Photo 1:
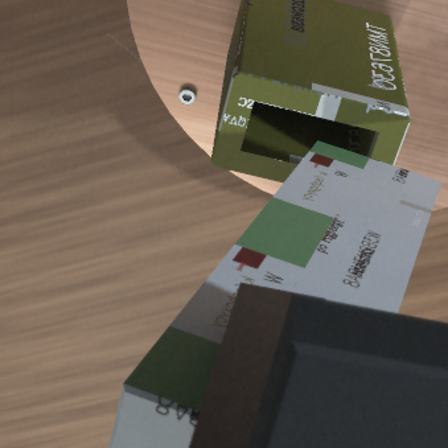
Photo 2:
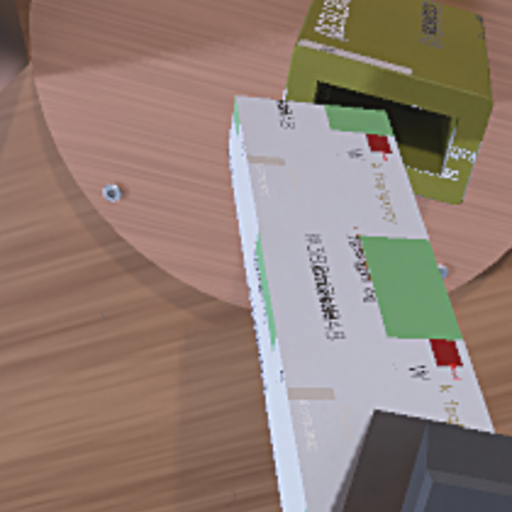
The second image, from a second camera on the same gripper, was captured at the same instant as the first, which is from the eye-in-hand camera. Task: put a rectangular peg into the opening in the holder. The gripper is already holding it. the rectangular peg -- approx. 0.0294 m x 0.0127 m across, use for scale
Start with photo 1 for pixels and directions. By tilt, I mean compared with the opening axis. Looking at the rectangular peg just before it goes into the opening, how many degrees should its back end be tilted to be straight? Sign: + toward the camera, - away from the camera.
-14°
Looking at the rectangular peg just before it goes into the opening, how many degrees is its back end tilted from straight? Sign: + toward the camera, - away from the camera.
+14°
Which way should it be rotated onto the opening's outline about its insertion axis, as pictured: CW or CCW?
CW
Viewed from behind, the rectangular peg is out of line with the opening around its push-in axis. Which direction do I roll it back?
Clockwise
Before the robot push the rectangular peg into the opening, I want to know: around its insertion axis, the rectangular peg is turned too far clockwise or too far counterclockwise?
Too far counterclockwise
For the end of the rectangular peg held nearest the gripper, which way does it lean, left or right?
left
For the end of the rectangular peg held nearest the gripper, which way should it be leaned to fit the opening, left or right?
right
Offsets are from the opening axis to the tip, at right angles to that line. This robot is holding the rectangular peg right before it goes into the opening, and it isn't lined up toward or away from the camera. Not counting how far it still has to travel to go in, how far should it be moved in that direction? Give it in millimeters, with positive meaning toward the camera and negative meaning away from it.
+5.7 mm
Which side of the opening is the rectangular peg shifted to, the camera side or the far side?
The far side, 5.7 mm.
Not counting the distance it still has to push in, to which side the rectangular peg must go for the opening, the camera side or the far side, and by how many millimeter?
To the camera side, 5.7 mm.
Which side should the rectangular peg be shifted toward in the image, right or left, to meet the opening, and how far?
Left, 13.8 mm
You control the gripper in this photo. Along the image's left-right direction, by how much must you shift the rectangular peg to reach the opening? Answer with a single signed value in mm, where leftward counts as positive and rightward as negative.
+13.8 mm
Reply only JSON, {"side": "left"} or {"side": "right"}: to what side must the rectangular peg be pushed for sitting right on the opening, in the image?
{"side": "left"}
